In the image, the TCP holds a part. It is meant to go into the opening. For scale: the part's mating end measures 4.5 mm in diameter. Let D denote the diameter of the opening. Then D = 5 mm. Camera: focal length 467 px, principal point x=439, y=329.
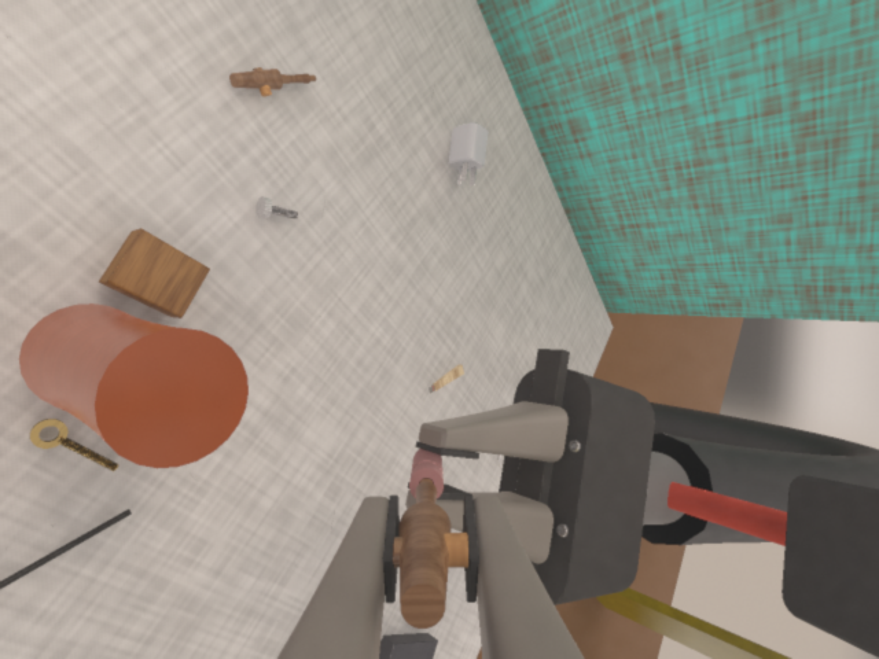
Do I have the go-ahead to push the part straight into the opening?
Yes. It's lined up and straight, so slide it straight in.
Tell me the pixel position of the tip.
x=426, y=484
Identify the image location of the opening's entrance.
x=426, y=485
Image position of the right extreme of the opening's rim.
x=434, y=485
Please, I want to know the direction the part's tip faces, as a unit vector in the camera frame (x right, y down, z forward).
[-0.02, -0.01, 1.00]
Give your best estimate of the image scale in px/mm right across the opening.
3.1
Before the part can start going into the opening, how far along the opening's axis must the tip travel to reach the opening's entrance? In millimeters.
0.2 mm
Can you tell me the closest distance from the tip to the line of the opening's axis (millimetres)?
0.2 mm
